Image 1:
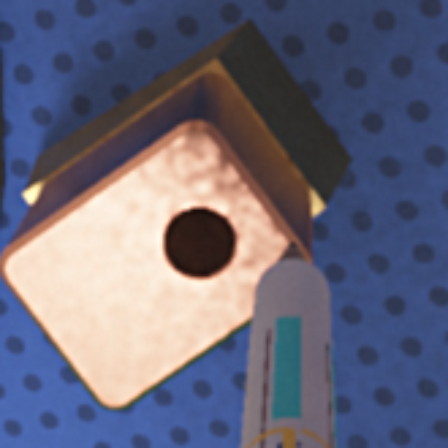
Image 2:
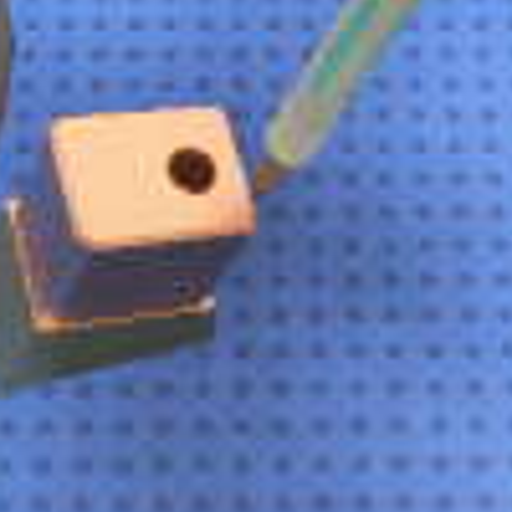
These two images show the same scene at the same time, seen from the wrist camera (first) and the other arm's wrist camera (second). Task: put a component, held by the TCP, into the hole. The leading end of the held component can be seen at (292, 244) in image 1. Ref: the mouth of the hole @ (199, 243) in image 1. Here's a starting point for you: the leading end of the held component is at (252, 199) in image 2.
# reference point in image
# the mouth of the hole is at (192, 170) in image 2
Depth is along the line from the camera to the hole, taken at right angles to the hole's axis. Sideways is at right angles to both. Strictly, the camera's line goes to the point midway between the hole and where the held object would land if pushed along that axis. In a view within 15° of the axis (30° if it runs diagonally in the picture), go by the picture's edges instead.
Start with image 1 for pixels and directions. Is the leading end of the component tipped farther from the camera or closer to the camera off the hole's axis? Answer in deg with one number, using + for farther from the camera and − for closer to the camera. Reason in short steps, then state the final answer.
If it were straight, the component would be seen about 17° from end-on
It's seen about 17° from end-on
Its rear end leans 17 - 17 = 0°
Answer: 0
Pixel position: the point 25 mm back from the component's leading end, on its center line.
(291, 305)
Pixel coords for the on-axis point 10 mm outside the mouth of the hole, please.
(194, 266)
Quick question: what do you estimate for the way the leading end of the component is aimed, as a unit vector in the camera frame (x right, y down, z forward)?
[0.00, -0.13, 0.99]
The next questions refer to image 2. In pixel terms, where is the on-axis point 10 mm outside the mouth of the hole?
(208, 143)
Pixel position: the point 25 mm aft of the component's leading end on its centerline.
(297, 131)
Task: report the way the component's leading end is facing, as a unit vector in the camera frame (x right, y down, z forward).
[-0.32, 0.51, 0.80]
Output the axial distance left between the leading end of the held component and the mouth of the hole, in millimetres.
0.2
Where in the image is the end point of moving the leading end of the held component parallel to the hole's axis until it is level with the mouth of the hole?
(252, 199)
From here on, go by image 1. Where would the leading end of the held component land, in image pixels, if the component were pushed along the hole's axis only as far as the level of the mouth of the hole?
(292, 244)
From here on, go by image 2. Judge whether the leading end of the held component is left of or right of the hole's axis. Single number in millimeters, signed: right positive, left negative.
12.9
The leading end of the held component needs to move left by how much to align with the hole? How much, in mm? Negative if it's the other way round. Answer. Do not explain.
12.9
